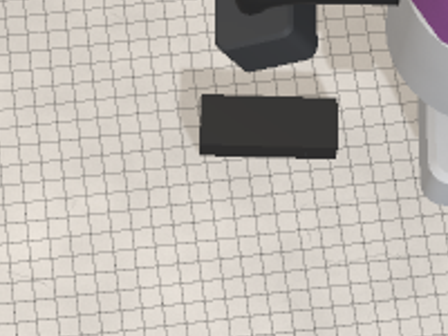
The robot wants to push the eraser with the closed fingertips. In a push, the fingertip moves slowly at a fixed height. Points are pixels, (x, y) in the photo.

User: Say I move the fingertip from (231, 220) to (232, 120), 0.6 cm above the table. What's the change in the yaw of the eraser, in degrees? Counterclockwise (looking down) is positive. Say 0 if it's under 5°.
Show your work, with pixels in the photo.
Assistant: In the photo, it goes mostly up.
The center of mass is at (268, 126).
The push's line passes left of the center of mass.
Pushing up, left of the center of mass, turns it clockwise.
Answer: -34
